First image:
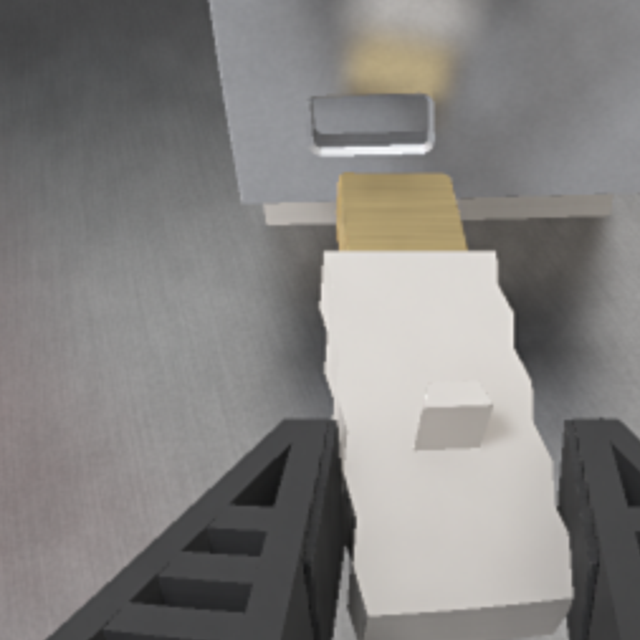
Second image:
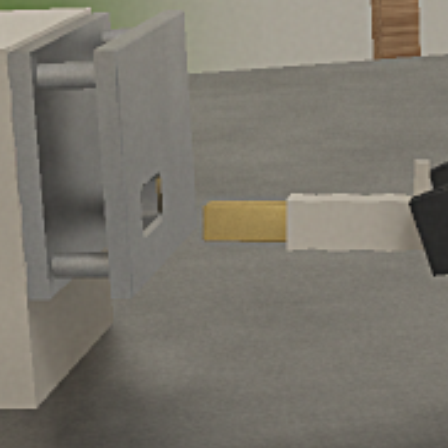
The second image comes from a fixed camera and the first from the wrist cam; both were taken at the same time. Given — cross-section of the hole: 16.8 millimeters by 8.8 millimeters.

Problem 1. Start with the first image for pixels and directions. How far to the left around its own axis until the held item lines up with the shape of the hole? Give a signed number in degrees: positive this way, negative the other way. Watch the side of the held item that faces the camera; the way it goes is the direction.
8
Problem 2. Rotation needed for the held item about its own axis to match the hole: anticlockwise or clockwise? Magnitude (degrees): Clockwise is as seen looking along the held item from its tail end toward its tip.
Anticlockwise, 8 degrees
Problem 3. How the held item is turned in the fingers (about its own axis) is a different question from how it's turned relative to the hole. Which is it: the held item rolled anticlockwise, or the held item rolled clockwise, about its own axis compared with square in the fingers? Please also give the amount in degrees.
Clockwise, 9 degrees
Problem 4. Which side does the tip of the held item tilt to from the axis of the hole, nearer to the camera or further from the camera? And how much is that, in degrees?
Nearer, 2 degrees
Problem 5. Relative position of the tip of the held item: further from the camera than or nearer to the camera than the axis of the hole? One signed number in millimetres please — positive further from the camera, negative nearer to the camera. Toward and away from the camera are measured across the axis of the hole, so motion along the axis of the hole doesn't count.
4.0
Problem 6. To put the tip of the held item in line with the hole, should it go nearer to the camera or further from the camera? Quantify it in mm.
Nearer, 4.0 mm
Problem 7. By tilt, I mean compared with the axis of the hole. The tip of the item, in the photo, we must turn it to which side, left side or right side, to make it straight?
right
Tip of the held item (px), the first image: (392, 192)
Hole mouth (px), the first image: (369, 125)
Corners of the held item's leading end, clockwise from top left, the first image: (341, 172), (447, 173), (440, 211), (337, 210)
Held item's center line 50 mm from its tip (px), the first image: (447, 519)
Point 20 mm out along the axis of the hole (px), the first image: (366, 215)
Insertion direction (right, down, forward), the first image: [-0.04, -0.61, 0.79]
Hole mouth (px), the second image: (152, 204)
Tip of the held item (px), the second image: (206, 220)
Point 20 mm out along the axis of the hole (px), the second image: (249, 202)
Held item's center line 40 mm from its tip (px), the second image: (405, 222)
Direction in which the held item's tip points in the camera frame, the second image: [-1.00, -0.01, 0.06]
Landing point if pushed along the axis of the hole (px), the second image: (156, 221)
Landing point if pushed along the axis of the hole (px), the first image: (392, 148)
